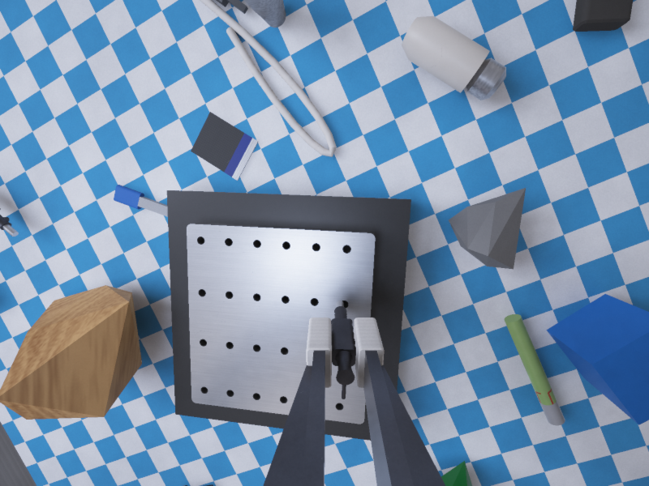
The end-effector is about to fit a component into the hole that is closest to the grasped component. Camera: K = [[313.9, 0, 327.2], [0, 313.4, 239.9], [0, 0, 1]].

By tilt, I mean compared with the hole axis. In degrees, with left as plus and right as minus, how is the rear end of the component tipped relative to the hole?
-9°
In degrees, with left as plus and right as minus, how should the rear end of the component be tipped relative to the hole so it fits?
+9°
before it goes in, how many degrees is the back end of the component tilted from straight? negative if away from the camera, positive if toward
-8°
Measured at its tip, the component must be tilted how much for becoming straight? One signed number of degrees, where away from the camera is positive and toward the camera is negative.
+8°
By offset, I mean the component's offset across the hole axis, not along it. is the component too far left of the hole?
yes
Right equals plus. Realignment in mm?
2.4 mm
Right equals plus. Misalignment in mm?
-2.4 mm
